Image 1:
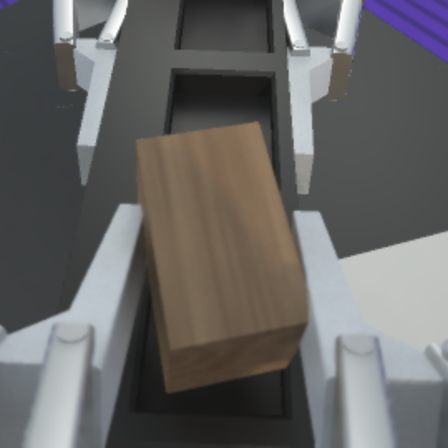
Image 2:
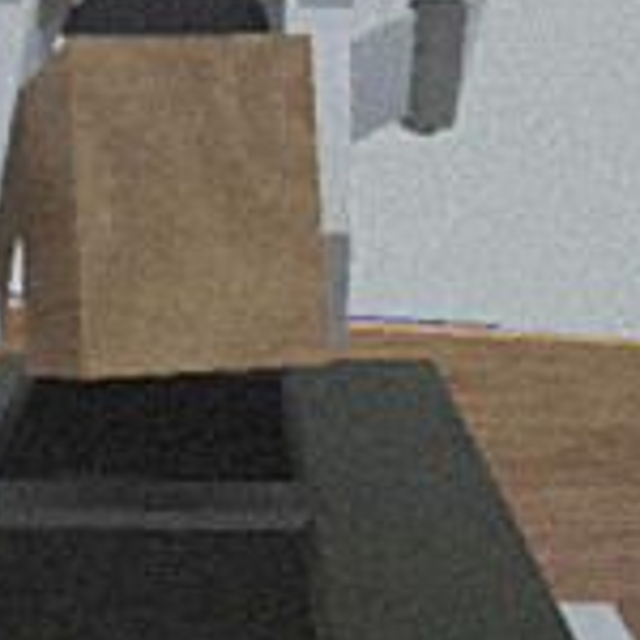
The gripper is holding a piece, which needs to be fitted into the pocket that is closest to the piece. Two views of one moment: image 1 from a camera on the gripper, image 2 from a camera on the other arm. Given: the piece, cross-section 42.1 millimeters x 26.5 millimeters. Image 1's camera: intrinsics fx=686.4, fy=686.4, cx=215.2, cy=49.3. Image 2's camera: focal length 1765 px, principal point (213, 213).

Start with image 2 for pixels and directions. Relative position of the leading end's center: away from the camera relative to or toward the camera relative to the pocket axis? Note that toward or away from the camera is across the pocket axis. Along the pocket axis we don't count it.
Toward
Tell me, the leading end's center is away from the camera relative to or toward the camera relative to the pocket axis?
Toward
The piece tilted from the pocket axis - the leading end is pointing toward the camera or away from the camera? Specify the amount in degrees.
Toward, 12.9°
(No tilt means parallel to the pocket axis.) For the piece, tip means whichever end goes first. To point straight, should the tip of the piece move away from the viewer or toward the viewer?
away
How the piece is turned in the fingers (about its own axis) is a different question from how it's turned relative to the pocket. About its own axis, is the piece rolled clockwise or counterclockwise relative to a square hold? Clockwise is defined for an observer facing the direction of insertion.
Counterclockwise
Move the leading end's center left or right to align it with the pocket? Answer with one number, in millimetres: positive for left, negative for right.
2
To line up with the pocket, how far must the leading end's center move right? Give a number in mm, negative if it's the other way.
-2
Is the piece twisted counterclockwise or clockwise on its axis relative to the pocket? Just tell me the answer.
Counterclockwise
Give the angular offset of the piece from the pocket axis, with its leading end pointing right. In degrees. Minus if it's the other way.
3.2
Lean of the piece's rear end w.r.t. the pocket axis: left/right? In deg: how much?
Left, 3.2°
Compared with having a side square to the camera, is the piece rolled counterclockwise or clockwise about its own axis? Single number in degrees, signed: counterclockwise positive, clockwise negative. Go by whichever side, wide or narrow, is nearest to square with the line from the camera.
12.5
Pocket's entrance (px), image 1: (214, 305)
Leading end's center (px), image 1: (207, 284)
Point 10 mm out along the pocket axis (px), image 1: (215, 281)
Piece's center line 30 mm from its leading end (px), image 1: (217, 234)
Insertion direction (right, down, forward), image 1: [-0.02, 0.77, 0.64]
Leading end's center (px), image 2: (165, 369)
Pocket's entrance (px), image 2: (150, 416)
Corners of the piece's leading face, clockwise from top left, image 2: (26, 374), (230, 363), (330, 363), (84, 377)
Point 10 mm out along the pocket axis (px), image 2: (150, 332)
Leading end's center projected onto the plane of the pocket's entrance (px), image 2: (165, 420)
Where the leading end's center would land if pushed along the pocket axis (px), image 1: (207, 298)
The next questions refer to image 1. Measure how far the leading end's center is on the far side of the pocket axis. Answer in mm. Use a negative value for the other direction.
2
